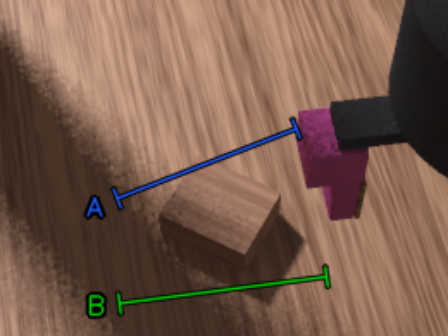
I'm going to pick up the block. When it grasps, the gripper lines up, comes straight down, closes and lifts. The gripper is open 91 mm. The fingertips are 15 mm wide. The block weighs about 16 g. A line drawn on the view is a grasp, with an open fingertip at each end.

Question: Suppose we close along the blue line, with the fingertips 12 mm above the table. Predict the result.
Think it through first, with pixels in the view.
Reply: Open fingertips: [117, 198] and [296, 128]
Way in: clear.
The fingers overlap it by 6 mm from their tips.
They meet a corner or a slope.
That's too steep for friction to hold.
Answer: It slips out as the fingers close.
